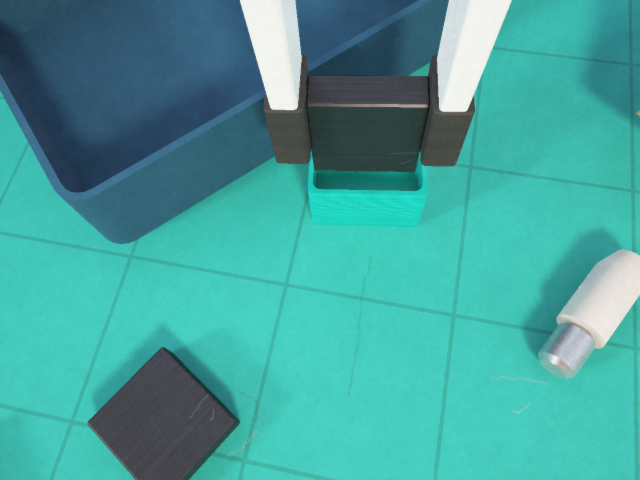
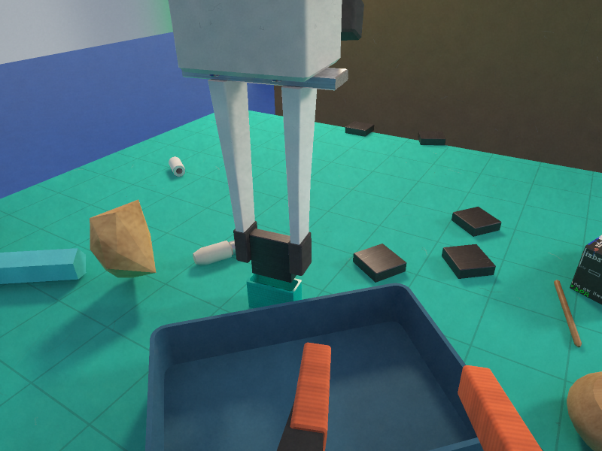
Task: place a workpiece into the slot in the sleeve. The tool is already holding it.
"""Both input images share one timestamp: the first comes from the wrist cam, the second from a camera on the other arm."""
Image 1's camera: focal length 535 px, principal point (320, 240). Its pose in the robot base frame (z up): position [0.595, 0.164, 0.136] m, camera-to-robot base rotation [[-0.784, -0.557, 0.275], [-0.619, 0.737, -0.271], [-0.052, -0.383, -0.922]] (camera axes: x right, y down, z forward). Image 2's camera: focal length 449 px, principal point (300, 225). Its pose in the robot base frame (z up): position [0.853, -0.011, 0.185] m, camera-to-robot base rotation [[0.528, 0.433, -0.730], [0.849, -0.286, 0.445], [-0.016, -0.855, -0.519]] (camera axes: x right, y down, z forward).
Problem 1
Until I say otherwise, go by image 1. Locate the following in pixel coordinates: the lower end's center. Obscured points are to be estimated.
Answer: (364, 158)
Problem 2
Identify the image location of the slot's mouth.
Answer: (367, 171)
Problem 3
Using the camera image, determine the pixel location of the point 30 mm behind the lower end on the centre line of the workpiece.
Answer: (367, 91)
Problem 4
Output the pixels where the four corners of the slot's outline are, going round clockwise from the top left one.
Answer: (314, 152), (422, 154), (423, 191), (312, 189)
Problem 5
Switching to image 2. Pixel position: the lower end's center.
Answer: (274, 274)
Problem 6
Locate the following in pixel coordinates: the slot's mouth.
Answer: (273, 280)
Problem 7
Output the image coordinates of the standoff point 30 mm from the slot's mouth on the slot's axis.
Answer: (271, 243)
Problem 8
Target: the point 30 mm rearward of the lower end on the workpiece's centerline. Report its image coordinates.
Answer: (272, 236)
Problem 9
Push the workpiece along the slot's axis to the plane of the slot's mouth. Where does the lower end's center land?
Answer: (274, 281)
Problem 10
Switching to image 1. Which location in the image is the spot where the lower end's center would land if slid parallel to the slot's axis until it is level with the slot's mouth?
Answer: (364, 168)
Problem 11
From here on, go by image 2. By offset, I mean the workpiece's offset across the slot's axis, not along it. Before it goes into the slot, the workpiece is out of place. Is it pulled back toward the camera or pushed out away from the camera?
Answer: Pulled back
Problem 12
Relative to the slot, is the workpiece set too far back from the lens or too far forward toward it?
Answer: Too far forward toward the lens, 1.2 mm.
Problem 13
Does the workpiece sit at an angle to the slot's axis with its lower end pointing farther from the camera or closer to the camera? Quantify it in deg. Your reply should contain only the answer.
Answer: 0°
